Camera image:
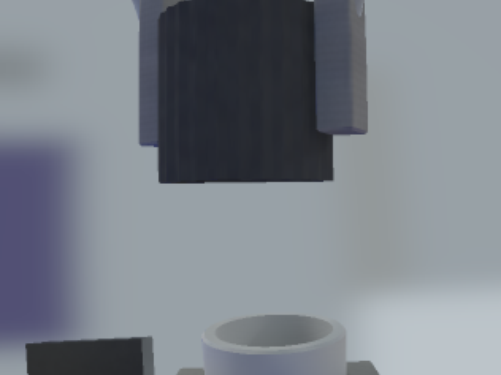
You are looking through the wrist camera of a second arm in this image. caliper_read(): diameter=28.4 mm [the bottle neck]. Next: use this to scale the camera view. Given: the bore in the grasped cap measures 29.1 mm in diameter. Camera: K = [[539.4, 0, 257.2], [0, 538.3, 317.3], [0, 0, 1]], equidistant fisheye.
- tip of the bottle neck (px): (273, 329)
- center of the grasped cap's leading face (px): (245, 181)
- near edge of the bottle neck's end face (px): (276, 350)
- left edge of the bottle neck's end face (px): (204, 332)
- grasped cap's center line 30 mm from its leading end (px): (244, 29)
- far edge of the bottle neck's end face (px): (271, 312)
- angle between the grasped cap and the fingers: 0 deg
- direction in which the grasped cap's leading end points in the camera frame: [0.01, 0.97, 0.23]
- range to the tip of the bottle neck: 10.6 cm
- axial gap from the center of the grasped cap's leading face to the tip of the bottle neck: 2.89 cm
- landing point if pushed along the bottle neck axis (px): (253, 328)
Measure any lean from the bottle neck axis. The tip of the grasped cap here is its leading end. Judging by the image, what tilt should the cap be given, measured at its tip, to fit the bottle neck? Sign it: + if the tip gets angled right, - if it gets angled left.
2°
